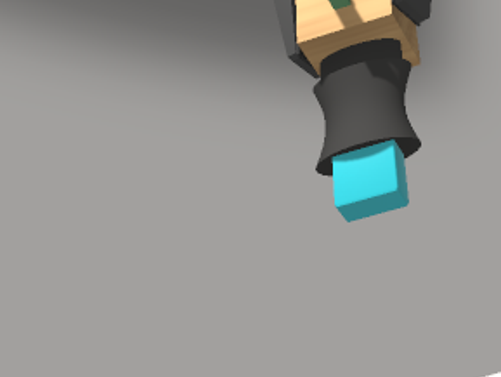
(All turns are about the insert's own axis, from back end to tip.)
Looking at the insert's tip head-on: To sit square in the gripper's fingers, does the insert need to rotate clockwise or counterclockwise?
Counterclockwise
